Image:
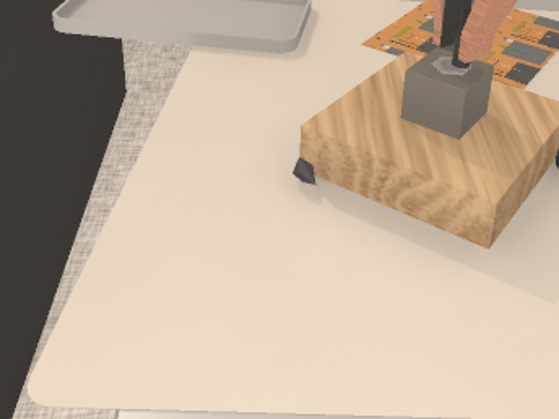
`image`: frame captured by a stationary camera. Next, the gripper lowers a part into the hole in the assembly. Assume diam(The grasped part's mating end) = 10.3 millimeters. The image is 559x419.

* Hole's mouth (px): (451, 64)
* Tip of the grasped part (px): (460, 63)
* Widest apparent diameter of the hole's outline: 22 px
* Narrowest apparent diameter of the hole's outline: 10 px
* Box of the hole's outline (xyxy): [440, 59, 462, 69]
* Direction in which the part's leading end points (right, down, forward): [-0.11, 0.87, 0.48]
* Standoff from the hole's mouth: 1 mm
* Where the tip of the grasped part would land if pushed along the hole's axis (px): (460, 65)
